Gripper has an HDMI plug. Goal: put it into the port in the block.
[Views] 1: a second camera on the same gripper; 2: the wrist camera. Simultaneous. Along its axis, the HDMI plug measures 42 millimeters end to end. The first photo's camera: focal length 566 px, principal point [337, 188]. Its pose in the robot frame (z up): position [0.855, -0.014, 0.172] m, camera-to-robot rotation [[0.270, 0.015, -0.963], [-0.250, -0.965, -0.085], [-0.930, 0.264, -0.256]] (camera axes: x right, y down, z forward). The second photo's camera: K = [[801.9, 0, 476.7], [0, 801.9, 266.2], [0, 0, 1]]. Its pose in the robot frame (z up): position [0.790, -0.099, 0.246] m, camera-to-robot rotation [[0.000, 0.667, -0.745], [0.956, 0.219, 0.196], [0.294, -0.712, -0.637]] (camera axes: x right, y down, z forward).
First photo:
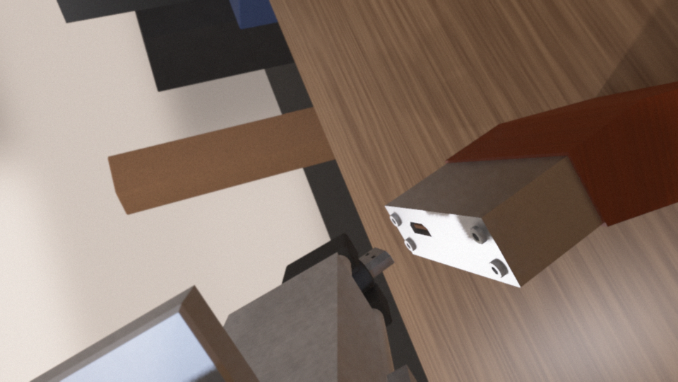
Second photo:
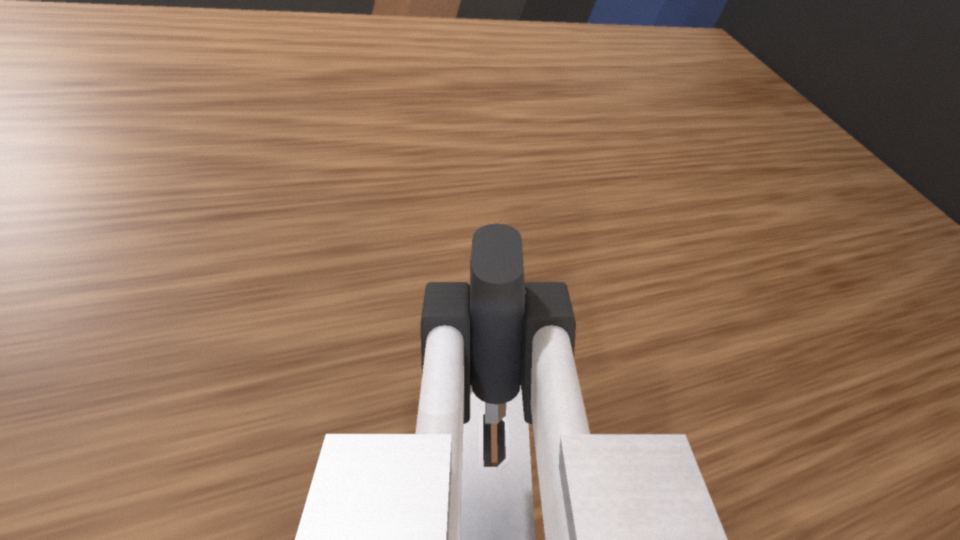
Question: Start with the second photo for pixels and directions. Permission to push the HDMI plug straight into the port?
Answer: Yes. It's lined up and straight, so guide it straight in.
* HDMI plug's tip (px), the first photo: [383, 254]
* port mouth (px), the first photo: [419, 228]
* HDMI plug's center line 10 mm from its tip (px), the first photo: [359, 271]
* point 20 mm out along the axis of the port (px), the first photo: [372, 262]
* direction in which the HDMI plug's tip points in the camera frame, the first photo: [0.81, -0.54, 0.22]
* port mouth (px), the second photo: [494, 439]
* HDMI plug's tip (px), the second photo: [495, 398]
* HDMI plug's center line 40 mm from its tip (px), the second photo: [497, 260]
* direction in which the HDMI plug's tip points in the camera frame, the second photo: [0.00, 0.75, 0.67]
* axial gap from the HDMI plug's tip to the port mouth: 15 mm
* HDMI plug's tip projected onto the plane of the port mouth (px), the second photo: [494, 439]
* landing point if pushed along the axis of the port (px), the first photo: [419, 228]
